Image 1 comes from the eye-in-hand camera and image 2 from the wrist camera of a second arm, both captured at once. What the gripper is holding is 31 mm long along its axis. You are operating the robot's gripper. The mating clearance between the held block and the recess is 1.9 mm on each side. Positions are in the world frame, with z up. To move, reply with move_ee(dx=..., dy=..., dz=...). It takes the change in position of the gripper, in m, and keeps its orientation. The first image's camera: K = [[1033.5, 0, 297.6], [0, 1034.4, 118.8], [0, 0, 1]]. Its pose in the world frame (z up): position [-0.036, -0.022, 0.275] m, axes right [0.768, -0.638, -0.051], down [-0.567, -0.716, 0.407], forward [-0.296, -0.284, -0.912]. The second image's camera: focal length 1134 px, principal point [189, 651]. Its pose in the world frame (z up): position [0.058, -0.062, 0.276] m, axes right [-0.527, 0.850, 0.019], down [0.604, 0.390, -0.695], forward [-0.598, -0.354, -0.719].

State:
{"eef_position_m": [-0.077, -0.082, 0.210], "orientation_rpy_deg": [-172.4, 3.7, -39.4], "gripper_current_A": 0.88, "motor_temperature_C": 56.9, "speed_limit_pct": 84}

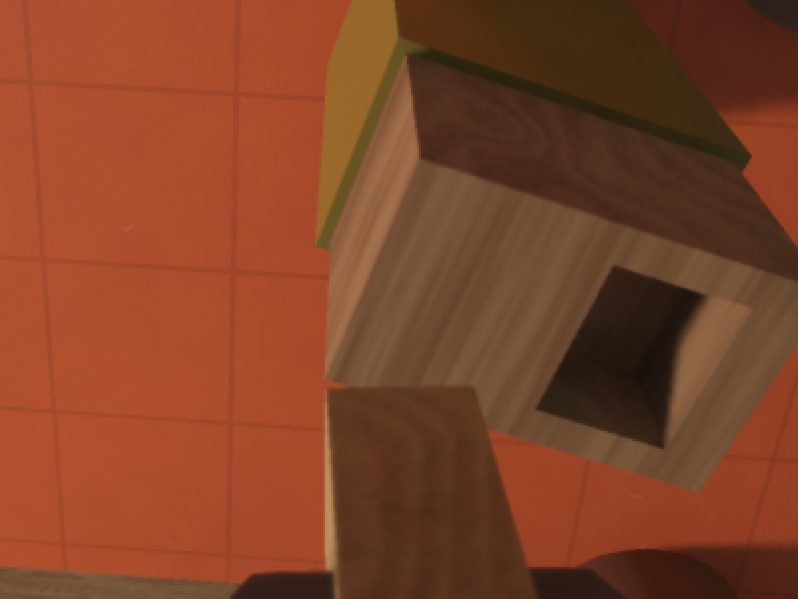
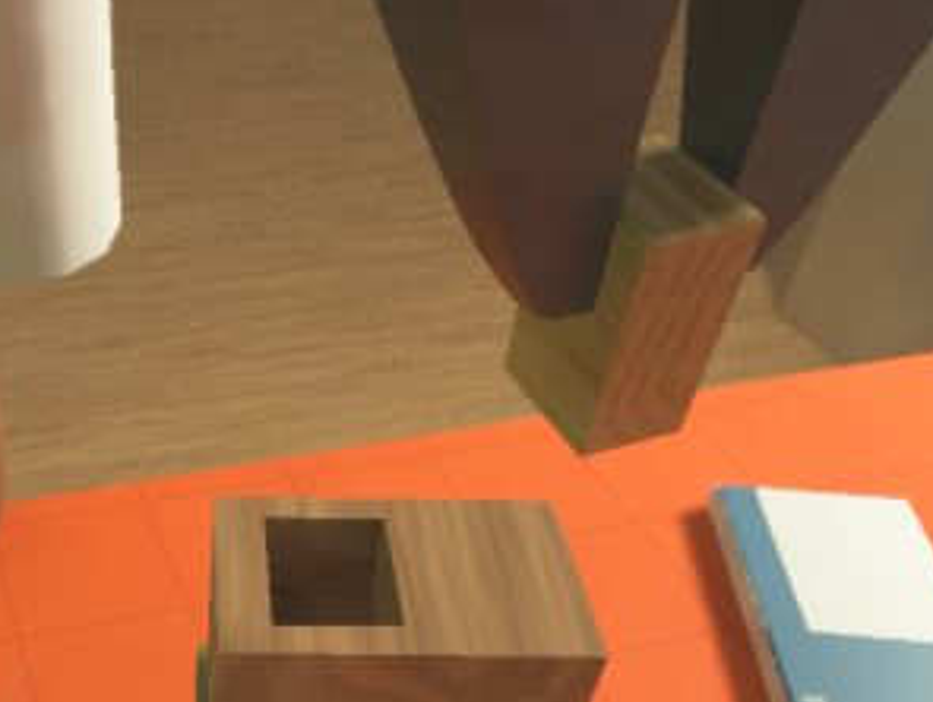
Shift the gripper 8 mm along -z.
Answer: move_ee(dx=0.000, dy=0.000, dz=-0.008)
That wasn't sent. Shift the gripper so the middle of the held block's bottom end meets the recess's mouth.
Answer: move_ee(dx=0.021, dy=-0.024, dz=-0.026)
